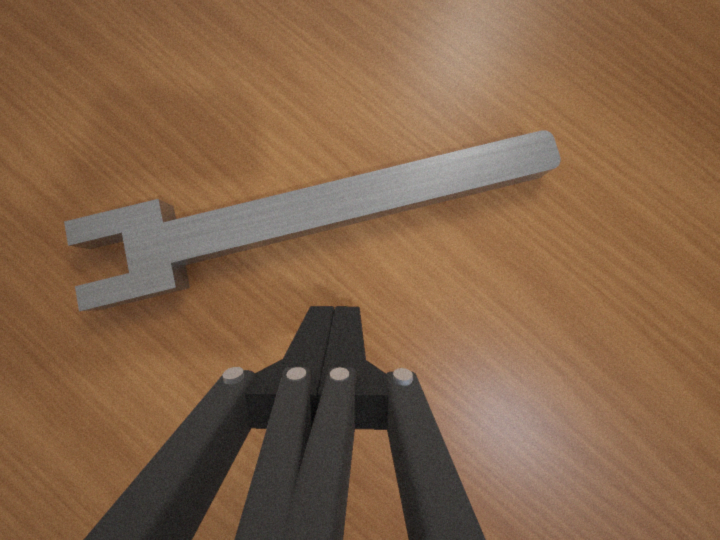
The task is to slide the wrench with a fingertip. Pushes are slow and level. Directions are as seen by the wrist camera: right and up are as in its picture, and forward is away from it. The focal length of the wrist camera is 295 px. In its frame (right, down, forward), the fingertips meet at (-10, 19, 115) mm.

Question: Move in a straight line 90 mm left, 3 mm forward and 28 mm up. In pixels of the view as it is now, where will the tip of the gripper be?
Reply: (109, 247)

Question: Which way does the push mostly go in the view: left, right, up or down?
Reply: left

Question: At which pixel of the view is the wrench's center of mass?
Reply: (298, 214)

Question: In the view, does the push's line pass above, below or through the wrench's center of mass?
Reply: Below it

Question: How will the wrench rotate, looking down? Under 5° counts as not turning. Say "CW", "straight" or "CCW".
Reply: CW
